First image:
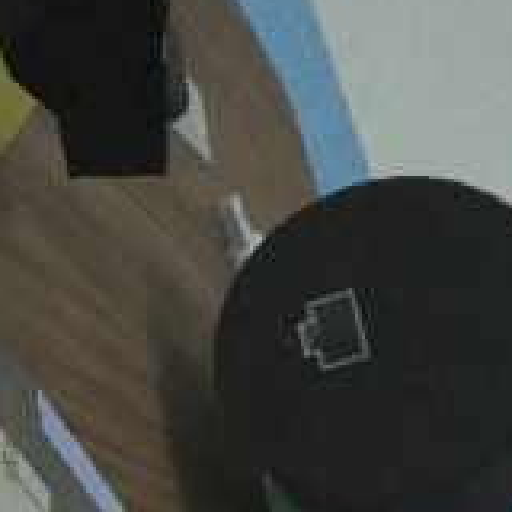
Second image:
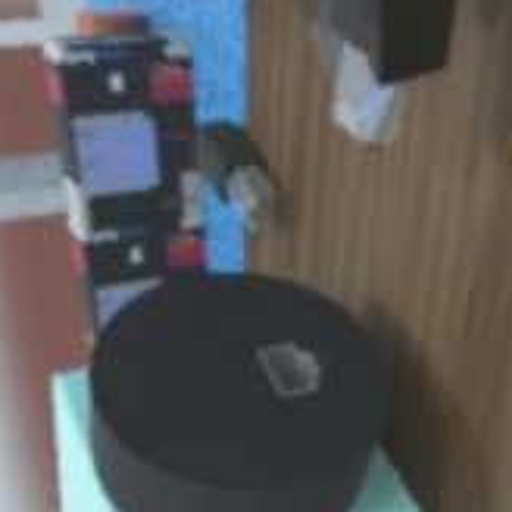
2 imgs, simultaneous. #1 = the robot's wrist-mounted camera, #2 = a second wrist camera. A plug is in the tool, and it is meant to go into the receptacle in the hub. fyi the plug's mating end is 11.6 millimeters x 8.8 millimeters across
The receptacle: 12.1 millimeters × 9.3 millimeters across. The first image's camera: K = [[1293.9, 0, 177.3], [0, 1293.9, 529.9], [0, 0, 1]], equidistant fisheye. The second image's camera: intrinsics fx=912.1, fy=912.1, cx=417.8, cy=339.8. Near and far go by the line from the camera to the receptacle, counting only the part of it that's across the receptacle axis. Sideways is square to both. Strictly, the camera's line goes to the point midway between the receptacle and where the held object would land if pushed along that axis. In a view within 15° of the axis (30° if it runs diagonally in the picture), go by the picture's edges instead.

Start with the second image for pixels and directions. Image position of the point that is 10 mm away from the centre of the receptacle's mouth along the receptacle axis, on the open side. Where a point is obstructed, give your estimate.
x=294, y=335

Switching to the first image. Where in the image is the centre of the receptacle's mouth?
x=337, y=329

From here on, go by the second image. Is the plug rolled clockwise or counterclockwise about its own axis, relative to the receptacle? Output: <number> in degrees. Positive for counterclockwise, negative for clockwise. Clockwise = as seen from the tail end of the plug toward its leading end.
-5

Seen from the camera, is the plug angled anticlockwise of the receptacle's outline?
No

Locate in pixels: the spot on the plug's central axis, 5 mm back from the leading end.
x=368, y=101

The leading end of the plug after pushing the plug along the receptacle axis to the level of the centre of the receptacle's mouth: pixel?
x=312, y=364

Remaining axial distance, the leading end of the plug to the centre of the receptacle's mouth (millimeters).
57.9 mm

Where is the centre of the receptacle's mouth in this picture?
x=288, y=369

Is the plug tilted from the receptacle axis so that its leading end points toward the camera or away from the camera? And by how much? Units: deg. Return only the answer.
toward, 11°

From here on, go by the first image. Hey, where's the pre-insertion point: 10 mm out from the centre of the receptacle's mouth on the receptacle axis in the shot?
x=321, y=300

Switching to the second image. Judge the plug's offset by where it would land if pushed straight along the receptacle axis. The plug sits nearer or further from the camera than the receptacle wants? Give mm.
Further, 2.9 mm.

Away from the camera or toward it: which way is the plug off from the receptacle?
away

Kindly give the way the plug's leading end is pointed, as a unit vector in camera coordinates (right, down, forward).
[-0.22, 0.82, 0.53]

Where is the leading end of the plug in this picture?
x=362, y=130

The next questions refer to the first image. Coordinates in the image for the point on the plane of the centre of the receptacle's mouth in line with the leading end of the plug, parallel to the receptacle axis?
x=304, y=338

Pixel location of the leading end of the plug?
x=183, y=135

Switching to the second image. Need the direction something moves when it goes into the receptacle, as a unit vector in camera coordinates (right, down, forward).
[-0.22, 0.70, 0.68]
